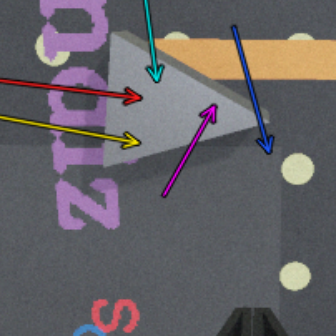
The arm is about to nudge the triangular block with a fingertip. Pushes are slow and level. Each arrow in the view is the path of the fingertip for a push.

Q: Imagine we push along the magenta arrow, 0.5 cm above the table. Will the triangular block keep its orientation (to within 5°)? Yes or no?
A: No
